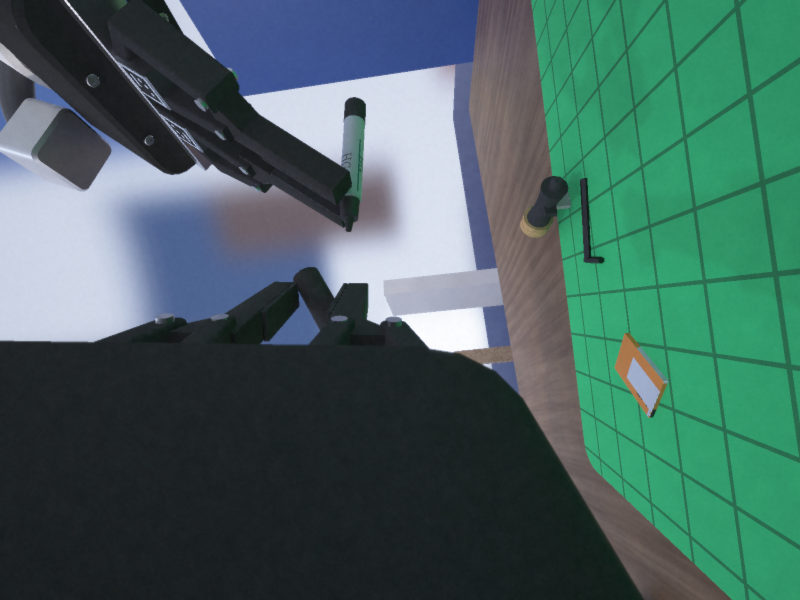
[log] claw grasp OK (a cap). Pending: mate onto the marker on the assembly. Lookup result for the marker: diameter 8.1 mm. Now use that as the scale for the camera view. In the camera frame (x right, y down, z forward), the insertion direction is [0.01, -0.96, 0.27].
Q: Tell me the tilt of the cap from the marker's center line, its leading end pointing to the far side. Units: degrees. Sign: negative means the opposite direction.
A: 17

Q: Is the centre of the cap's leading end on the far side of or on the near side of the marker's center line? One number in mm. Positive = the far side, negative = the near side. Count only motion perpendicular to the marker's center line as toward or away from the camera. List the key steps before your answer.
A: Leading end at (305, 275), marker at (348, 230)
Gap along the axis ≈ 14.6 mm
Pushed straight on, it lands at (308, 244)
Its miss has a component of 17.5 px to the far side
Scale that way ≈ 1.01 px/mm
Offset = 17.5 / 1.01 = 17.3 mm
Answer: 17.3

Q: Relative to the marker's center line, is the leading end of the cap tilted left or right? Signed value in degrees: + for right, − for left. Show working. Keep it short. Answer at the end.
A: Leading end at (305, 275)
10 mm back along its center line: (315, 293)
If it were straight, that would be at (303, 297)
The difference has a component of 11.9 px right
At about 2.45 px/mm, that's 11.9 / 2.45 = 4.9 mm
Its rear end leans asin(4.9 / 10) = 29° that way, so its leading end points left
Answer: -29
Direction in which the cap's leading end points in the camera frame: [-0.52, -0.78, 0.36]
